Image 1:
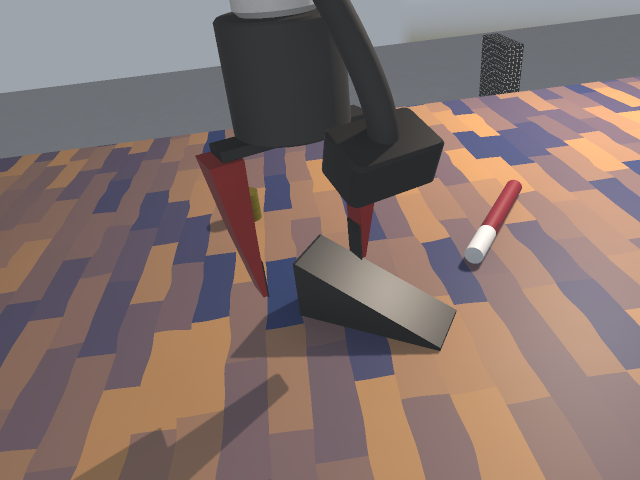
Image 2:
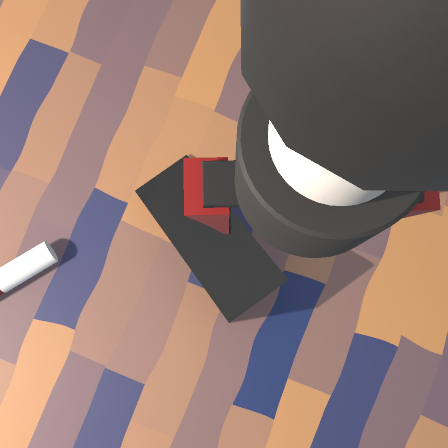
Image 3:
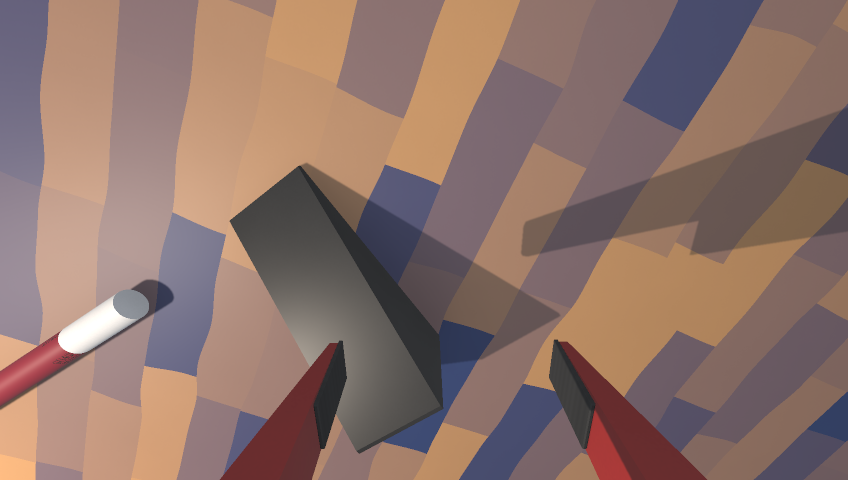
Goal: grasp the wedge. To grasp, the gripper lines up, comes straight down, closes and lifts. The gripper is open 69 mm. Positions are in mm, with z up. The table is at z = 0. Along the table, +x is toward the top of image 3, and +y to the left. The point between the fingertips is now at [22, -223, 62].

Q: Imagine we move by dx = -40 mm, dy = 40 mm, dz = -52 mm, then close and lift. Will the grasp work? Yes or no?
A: No
